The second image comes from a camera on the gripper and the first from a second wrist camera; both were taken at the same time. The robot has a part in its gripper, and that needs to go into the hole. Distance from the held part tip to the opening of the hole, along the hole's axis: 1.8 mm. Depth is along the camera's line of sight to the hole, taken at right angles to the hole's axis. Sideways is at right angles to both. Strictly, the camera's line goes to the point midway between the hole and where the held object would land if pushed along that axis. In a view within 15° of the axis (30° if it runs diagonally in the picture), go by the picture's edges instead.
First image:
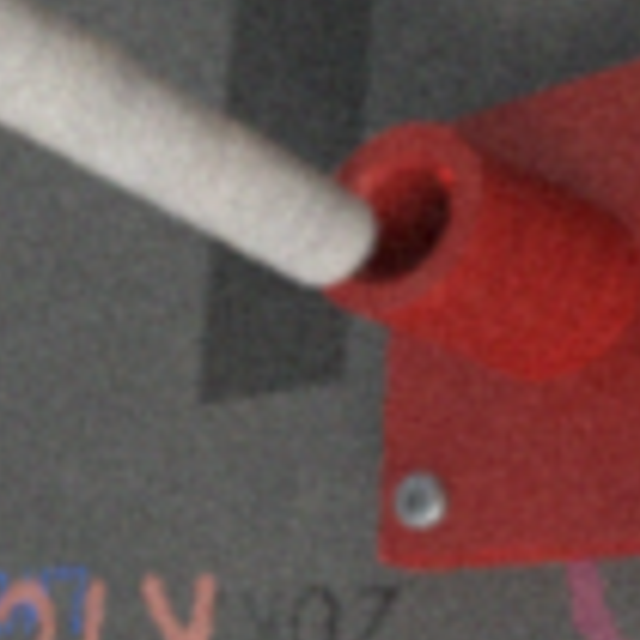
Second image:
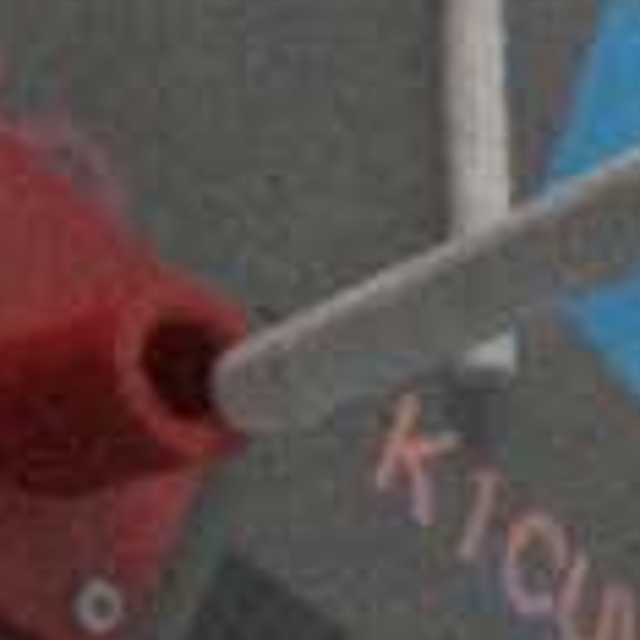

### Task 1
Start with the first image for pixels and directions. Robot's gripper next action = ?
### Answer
Tilt the part's rear end 4° toward the bottom of the picture and 6° to the far side, pivoting on its tip. Move the part 3.8 mm toward the top of the picture and 4.0 mm to the near side. Then guide it straight in.
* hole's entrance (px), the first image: (392, 218)
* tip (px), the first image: (327, 237)
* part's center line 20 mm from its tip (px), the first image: (192, 160)
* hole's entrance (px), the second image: (197, 370)
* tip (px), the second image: (256, 392)
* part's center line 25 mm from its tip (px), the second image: (420, 315)
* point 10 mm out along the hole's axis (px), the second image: (269, 348)
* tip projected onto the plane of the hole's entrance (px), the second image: (243, 395)
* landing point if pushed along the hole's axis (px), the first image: (341, 243)
